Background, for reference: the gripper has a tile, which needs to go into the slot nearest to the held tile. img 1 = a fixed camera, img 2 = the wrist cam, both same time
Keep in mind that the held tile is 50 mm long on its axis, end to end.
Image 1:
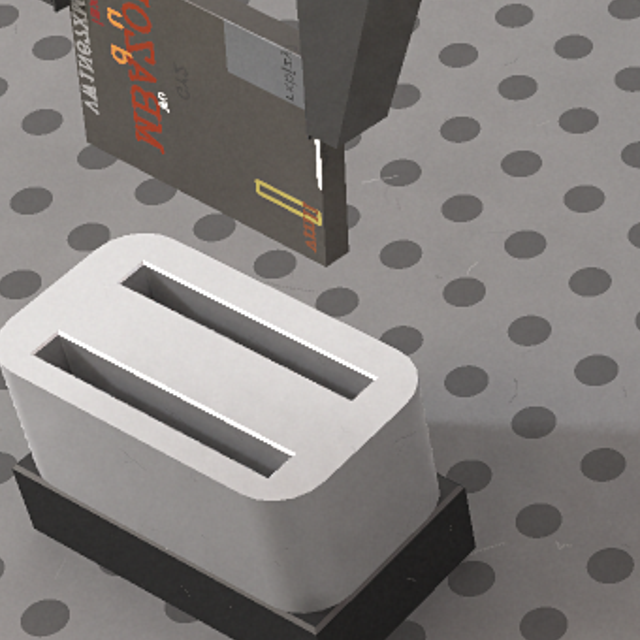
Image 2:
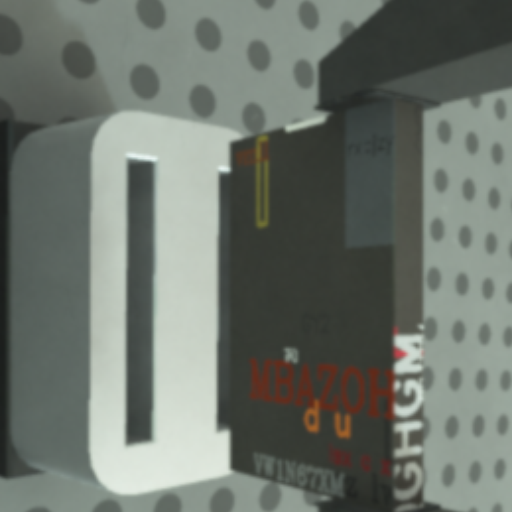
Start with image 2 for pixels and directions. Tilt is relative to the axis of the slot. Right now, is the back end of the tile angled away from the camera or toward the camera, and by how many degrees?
Toward the camera, 8 degrees

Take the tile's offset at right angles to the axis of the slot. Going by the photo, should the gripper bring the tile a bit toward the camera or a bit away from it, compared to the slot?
A bit away from the camera, 1 mm.

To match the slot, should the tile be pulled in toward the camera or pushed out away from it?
Pushed out

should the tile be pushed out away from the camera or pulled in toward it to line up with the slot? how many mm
pushed out away from the camera, 1 mm
